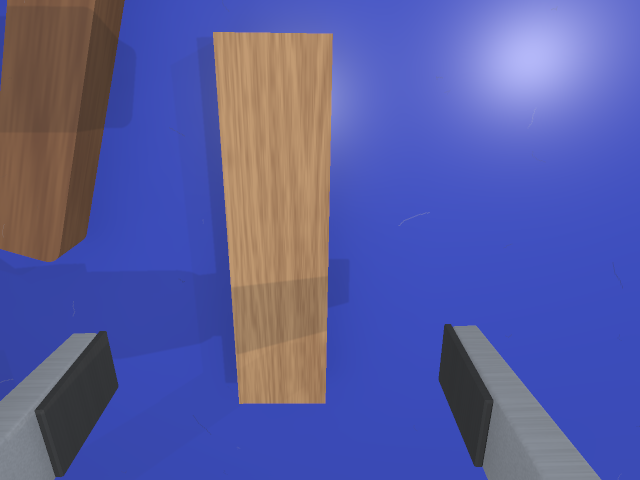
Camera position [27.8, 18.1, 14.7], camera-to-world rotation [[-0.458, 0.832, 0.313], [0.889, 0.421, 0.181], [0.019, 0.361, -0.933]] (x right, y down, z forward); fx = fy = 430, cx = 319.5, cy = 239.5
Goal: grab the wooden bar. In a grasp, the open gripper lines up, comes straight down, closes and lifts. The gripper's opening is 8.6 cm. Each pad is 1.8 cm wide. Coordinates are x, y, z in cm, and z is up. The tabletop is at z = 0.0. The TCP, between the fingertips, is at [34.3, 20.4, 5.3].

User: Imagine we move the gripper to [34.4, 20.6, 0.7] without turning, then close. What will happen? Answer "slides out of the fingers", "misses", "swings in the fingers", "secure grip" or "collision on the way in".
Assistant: secure grip
